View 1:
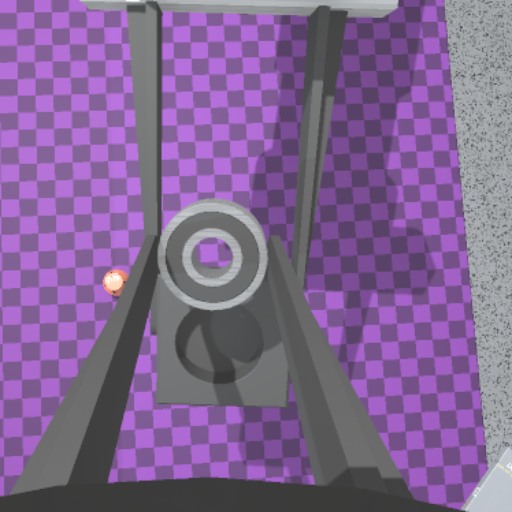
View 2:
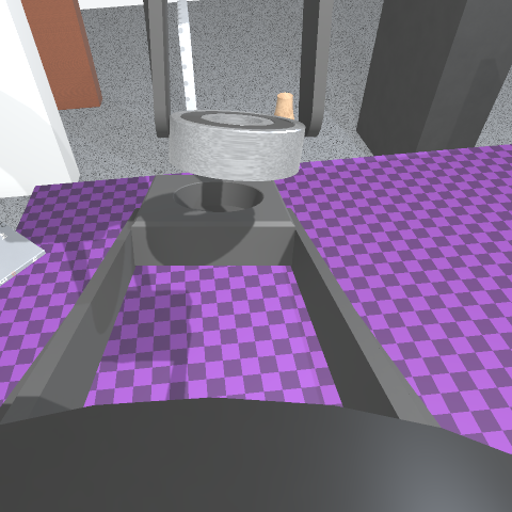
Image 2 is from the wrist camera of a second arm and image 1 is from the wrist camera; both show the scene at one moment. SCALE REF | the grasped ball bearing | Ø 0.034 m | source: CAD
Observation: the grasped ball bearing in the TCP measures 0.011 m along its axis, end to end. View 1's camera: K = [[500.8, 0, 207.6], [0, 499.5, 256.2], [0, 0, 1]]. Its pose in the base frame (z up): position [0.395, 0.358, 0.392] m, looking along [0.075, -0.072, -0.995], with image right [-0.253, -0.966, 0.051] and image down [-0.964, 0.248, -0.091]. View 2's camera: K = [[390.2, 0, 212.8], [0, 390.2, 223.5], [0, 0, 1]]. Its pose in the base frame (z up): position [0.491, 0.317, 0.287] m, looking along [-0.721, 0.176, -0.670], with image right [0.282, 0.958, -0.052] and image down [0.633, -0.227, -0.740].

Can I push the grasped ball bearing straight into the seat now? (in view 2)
No. Tilt the grasped ball bearing's tail end 3.7° left, pivoting on its leading end. Shift the grasped ball bearing 5 mm left and 43 mm farther from the camera. Then guide it straight in.
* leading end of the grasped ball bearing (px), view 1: (214, 250)
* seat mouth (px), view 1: (219, 343)
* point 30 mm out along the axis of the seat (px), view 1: (220, 378)
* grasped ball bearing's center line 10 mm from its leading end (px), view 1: (212, 257)
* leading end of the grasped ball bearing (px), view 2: (233, 162)
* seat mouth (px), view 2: (218, 194)
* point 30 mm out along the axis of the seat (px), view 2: (218, 115)
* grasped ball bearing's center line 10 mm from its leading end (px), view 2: (237, 123)
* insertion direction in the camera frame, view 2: [0.00, 0.91, 0.41]
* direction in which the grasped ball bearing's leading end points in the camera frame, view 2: [-0.07, 0.92, 0.39]
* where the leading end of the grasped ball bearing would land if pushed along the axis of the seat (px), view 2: (231, 245)
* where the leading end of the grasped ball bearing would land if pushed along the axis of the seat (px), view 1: (214, 236)
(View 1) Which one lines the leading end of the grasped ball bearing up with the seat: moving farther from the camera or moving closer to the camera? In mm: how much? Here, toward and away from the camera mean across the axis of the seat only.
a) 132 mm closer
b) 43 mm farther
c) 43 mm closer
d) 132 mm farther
b
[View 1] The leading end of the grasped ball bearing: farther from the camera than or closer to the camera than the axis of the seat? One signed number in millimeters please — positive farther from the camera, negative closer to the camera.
-43
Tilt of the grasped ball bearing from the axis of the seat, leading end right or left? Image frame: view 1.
right
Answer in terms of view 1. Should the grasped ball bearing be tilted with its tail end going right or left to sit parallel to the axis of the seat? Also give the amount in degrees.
3.8° right
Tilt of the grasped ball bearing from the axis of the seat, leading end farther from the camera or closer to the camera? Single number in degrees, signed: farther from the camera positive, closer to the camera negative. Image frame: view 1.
-0.7
